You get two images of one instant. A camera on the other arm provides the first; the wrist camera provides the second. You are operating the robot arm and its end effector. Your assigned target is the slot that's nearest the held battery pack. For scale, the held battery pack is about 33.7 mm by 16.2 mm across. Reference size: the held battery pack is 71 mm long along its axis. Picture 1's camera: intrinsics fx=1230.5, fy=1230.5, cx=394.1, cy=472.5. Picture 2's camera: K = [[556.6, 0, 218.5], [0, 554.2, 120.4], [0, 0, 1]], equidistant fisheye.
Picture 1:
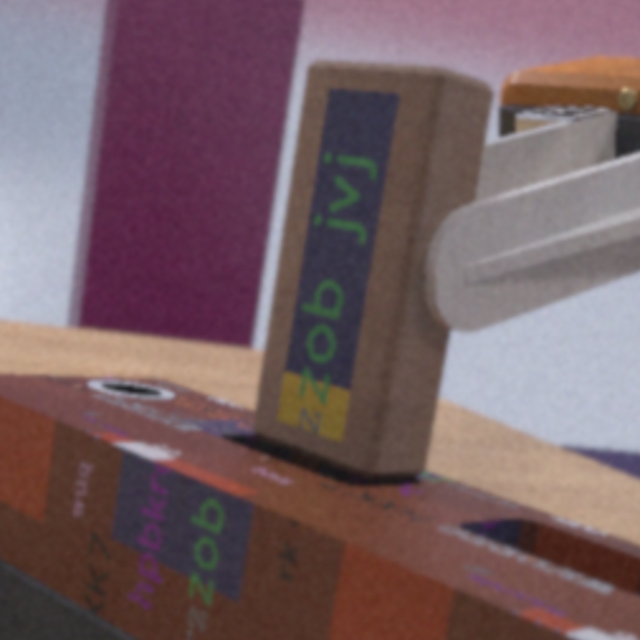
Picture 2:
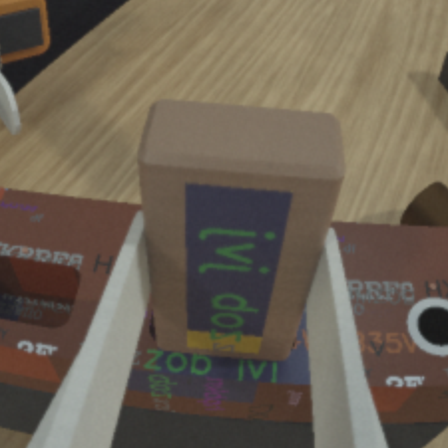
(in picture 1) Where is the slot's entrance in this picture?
(319, 458)
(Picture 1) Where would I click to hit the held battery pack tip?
(335, 456)
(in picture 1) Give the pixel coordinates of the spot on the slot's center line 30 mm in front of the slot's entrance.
(345, 297)
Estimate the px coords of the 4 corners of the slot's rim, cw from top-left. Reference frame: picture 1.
(210, 434), (291, 433), (432, 483), (351, 487)
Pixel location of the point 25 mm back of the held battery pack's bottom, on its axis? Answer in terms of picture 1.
(357, 325)
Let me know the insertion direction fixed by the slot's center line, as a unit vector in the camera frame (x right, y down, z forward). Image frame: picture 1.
[-0.17, 0.97, 0.19]
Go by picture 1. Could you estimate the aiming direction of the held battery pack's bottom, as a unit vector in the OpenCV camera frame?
[-0.17, 0.97, 0.19]
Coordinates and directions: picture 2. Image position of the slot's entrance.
(224, 316)
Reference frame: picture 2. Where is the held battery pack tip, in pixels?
(224, 331)
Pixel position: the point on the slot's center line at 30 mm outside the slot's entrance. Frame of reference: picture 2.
(230, 251)
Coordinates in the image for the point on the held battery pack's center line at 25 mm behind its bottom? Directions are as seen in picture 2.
(229, 281)
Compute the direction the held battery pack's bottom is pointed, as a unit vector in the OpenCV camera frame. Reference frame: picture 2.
[-0.04, 0.76, 0.65]
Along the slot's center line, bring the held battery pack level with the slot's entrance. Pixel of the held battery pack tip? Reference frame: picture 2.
(224, 331)
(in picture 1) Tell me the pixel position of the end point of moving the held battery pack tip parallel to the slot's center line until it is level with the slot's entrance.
(335, 457)
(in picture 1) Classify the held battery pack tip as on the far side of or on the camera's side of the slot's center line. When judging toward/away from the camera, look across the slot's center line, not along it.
far side
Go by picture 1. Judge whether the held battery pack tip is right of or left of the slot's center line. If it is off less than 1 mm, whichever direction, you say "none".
right
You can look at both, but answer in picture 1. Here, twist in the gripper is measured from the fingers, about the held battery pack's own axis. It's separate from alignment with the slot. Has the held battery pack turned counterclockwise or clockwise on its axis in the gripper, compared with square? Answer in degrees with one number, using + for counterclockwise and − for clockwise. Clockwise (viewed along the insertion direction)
0
